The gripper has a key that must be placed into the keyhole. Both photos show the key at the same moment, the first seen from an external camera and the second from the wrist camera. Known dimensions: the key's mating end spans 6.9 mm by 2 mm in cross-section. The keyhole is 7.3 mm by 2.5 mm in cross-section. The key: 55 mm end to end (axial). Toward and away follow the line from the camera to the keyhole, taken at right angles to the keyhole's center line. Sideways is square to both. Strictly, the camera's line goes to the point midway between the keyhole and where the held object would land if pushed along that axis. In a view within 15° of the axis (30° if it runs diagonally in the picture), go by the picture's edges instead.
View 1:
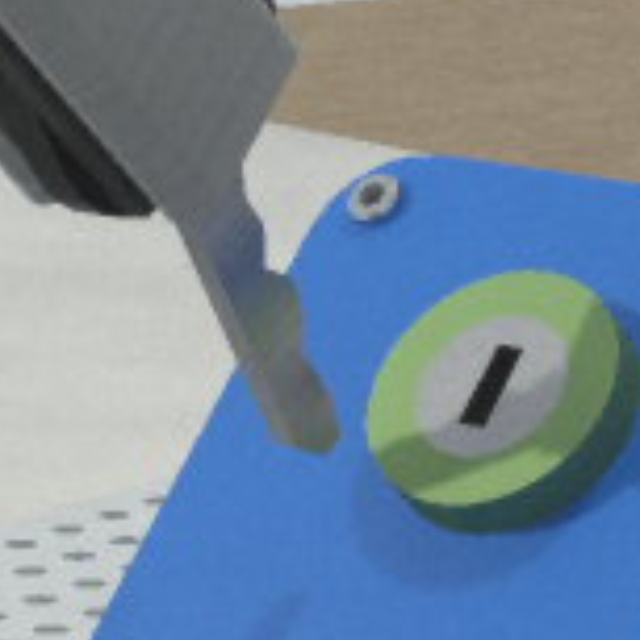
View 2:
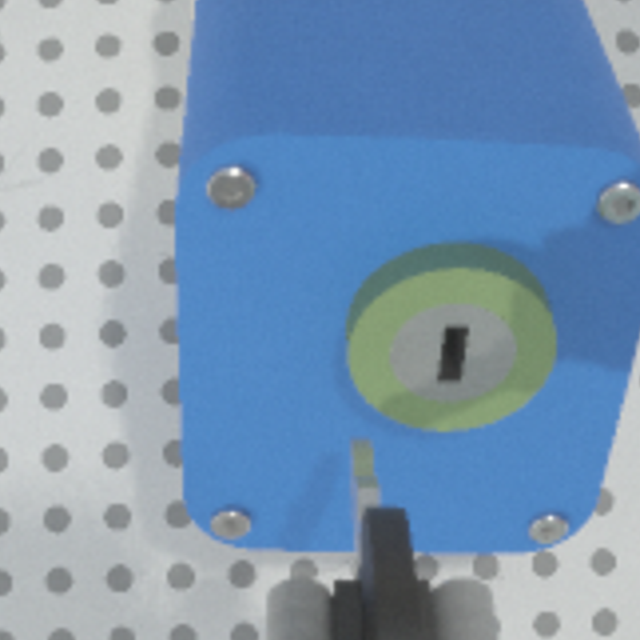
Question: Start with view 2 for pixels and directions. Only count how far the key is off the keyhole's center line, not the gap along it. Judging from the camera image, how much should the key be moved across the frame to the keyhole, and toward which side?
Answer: 10 mm toward the right

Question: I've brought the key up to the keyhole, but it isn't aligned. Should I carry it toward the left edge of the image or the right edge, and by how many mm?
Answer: The right edge, 10 mm

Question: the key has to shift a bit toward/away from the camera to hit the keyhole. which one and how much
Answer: toward, 8 mm

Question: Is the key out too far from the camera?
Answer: Yes

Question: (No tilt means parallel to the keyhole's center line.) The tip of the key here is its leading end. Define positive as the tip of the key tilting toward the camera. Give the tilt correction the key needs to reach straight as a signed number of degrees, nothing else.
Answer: 16

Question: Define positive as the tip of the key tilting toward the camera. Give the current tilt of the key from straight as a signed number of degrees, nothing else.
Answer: -16

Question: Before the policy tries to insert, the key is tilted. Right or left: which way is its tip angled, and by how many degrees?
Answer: Left, 2 degrees
